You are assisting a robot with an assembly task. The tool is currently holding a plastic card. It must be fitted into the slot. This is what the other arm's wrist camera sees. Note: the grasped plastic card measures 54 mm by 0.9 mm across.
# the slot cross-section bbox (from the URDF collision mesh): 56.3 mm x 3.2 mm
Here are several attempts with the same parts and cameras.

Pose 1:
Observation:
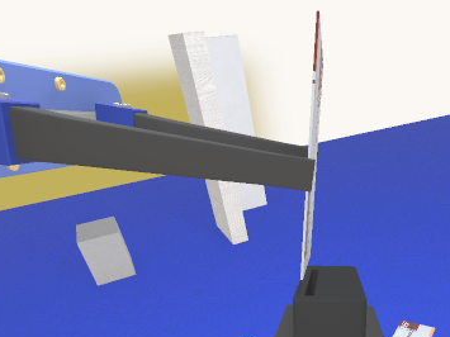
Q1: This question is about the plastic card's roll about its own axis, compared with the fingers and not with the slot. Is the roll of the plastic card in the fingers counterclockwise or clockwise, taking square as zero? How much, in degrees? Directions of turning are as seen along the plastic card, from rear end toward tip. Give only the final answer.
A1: 1° clockwise
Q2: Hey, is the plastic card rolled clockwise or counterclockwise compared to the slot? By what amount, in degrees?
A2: 0°
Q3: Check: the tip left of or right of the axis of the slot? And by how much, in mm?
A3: 3.0 mm left
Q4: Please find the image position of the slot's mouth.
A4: (312, 280)
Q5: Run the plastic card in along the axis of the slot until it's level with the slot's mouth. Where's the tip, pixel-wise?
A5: (306, 277)

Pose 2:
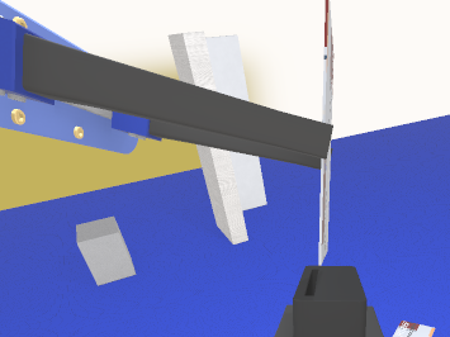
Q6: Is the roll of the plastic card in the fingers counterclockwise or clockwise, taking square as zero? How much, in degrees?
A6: 2° clockwise
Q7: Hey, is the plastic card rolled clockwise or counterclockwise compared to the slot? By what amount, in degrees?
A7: 2° clockwise
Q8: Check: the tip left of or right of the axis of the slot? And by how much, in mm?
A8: 4.6 mm right
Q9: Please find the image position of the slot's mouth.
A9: (312, 280)
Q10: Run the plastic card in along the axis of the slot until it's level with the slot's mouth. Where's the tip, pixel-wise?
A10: (323, 280)
